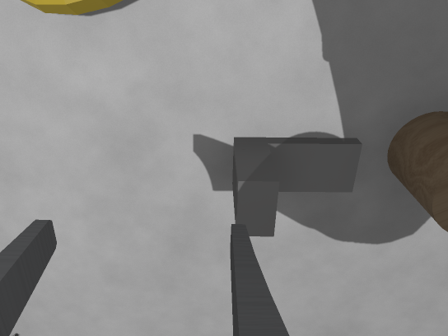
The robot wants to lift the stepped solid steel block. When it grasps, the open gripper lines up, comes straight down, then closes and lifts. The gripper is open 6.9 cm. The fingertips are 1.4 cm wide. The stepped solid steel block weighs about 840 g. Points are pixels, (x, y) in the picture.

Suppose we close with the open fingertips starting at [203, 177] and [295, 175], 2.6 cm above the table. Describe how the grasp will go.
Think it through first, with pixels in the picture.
Way in: clear.
The fingers overlap it by 3.8 cm from their tips.
Width at the pads: 2.6 cm
Once gripped, the pads press on it head-on.
Weight: about 840 g
Center of mass: [272, 176], 1.6 cm horizontally from the middle of where it's gripped
The pads can hold that.
Answer: It's held firmly, and lifts cleanly.
